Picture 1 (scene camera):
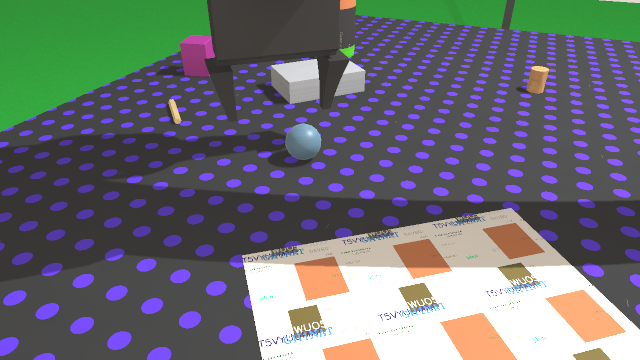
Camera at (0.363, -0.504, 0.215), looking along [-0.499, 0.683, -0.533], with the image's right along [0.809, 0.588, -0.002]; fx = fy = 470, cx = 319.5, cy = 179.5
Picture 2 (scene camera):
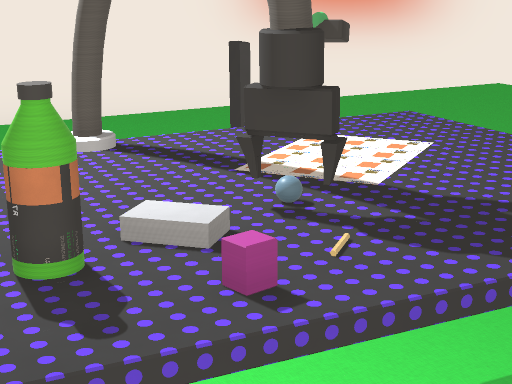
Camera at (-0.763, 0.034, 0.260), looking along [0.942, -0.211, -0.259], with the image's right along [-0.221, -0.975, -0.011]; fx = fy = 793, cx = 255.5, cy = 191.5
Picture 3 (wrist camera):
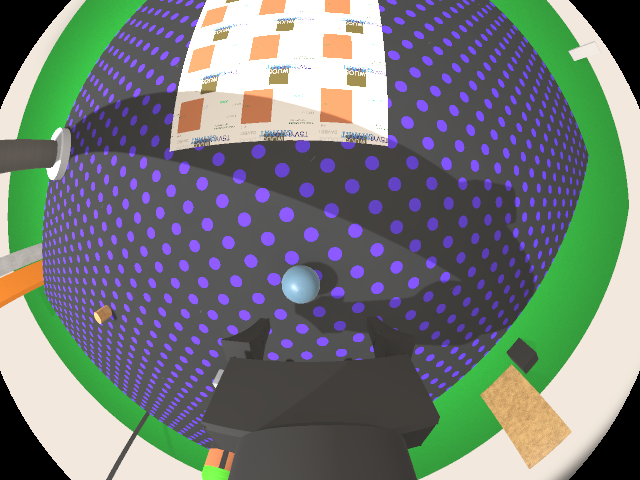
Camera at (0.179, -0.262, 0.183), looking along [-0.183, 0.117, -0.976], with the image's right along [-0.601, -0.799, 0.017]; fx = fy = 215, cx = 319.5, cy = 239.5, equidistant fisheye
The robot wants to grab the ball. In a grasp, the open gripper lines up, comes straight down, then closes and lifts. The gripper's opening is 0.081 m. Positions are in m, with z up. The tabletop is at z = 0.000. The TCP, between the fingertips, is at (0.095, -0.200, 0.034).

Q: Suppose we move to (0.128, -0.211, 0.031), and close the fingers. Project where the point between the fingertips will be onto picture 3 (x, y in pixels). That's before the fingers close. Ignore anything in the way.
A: (303, 286)

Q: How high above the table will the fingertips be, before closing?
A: 0.031 m

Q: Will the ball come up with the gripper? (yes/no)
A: no

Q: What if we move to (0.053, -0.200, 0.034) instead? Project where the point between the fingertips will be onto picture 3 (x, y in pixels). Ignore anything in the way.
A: (346, 352)

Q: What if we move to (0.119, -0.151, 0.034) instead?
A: (256, 331)

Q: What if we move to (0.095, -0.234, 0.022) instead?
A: (350, 295)

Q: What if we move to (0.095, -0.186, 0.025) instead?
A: (305, 325)

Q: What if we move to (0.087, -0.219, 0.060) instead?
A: (346, 337)
